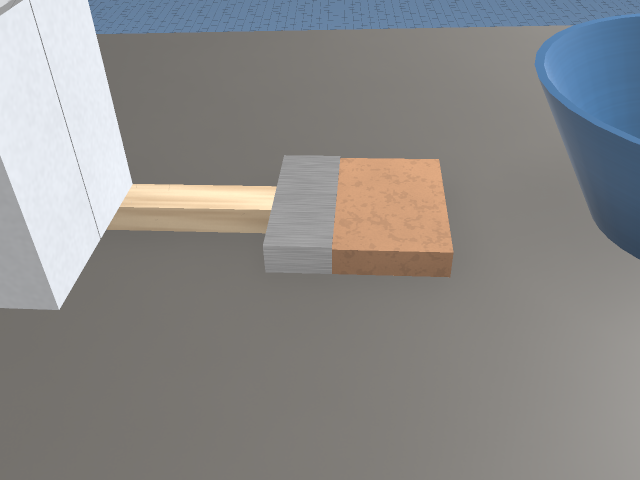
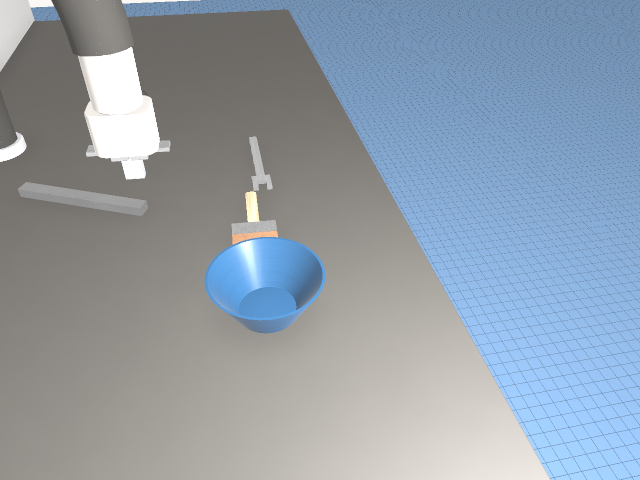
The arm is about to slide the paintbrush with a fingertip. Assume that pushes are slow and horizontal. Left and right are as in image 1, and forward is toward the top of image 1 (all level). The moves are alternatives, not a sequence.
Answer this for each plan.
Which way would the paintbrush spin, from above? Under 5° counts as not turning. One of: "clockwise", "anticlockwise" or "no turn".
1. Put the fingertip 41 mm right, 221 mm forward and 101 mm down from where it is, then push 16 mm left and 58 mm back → no turn
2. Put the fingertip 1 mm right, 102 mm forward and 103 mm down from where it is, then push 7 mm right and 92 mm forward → clockwise
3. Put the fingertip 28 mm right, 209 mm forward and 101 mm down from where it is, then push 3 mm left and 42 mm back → no turn
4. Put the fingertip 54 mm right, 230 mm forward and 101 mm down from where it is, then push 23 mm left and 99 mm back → clockwise
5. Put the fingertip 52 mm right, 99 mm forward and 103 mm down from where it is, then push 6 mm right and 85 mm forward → anticlockwise
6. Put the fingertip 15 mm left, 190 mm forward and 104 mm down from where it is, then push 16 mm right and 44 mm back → anticlockwise
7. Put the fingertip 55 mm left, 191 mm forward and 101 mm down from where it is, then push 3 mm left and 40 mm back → anticlockwise
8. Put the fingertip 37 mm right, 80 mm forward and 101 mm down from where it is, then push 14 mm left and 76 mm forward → no turn
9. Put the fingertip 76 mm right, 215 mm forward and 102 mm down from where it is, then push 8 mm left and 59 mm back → clockwise
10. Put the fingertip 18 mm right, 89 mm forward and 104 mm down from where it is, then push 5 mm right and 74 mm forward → no turn
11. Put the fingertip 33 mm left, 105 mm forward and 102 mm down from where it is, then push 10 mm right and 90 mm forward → clockwise
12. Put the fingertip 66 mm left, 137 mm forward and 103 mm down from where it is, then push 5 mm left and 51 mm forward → clockwise
